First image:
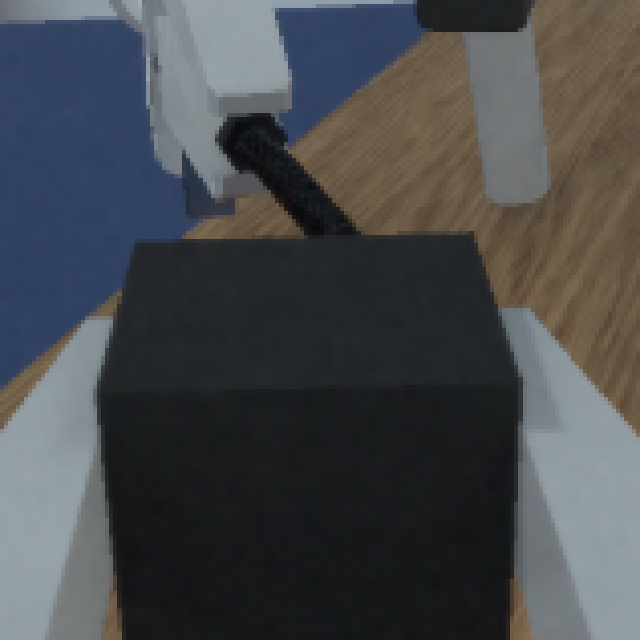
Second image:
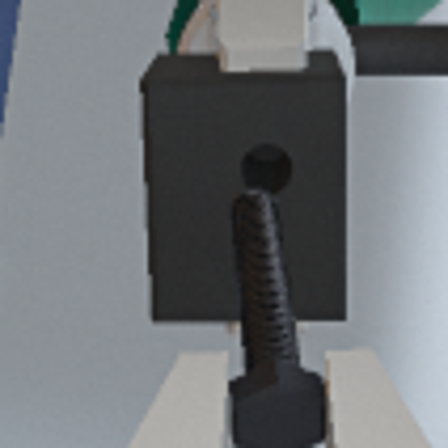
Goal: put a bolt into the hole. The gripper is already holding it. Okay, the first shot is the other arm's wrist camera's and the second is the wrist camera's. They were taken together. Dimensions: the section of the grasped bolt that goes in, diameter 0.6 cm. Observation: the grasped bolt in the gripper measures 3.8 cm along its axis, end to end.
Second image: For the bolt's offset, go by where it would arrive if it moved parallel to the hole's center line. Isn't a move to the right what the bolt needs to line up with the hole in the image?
Yes

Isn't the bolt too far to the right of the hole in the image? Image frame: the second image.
No

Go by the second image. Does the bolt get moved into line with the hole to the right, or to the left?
right

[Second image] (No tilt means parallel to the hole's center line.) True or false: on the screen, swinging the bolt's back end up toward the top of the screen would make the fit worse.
False

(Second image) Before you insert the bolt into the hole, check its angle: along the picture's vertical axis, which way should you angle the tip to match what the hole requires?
Down

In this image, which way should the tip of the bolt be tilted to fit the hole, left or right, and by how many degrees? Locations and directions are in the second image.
Right, 4 degrees

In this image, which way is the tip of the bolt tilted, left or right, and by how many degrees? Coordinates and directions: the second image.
Left, 4 degrees
